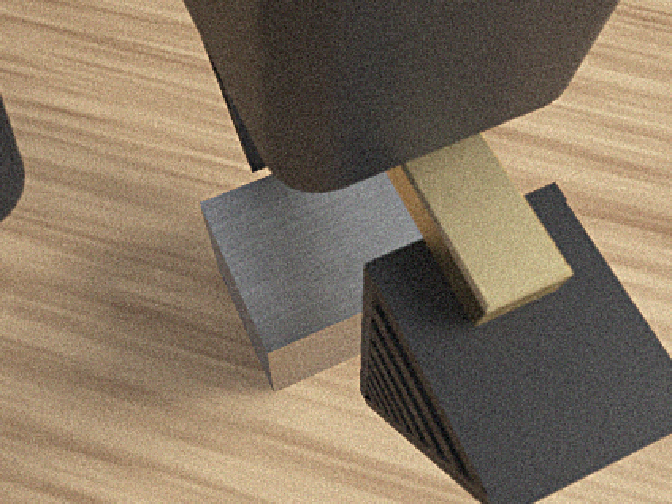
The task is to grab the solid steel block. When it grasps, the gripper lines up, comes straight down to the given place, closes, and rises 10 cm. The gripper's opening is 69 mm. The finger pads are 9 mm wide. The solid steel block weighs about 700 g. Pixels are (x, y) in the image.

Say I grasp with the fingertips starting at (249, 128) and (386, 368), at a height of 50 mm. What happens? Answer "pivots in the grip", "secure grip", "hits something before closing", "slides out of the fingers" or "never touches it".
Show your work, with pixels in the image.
Way in: clear.
Between the pads: nothing. They close 5 mm short of it.
Answer: never touches it
